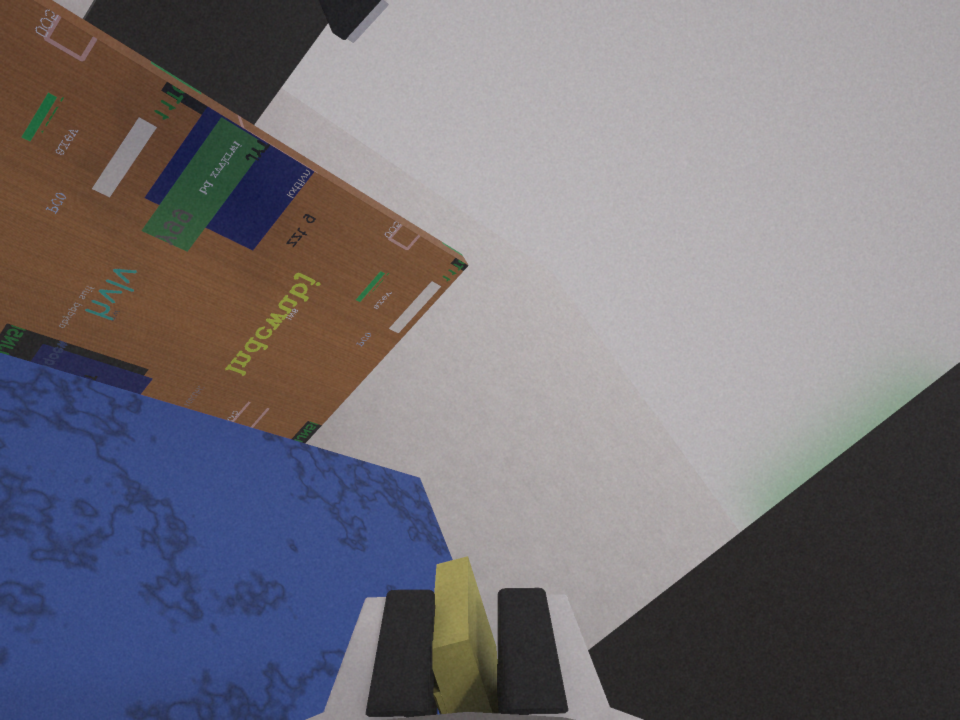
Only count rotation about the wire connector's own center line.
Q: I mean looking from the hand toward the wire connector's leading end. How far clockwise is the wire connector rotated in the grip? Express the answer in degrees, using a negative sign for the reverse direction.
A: -15
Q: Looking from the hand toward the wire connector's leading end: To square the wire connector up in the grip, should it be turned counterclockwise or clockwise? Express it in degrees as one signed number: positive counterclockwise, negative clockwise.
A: -15
